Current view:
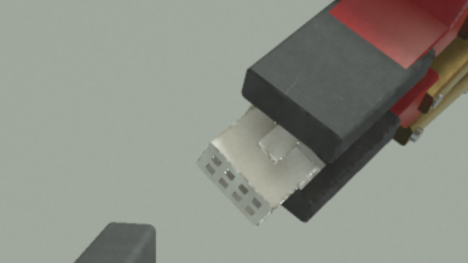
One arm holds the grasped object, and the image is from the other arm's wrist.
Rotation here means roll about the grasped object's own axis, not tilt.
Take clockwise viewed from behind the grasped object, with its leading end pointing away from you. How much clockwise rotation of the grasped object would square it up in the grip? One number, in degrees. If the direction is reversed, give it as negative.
+14
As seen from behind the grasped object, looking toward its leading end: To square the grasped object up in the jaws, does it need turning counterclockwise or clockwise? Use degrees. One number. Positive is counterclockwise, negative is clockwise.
-14
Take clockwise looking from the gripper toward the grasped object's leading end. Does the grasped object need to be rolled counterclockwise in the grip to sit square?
No
